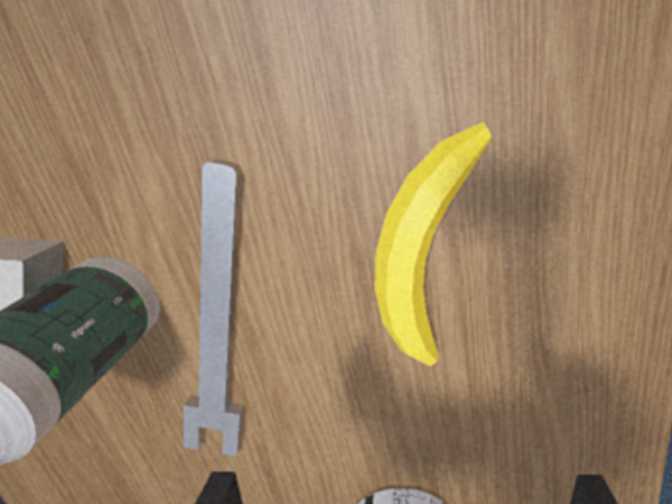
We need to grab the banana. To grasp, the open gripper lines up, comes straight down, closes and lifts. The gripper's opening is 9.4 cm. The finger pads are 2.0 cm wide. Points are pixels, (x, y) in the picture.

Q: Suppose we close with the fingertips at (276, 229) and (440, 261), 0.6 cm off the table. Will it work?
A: Yes.
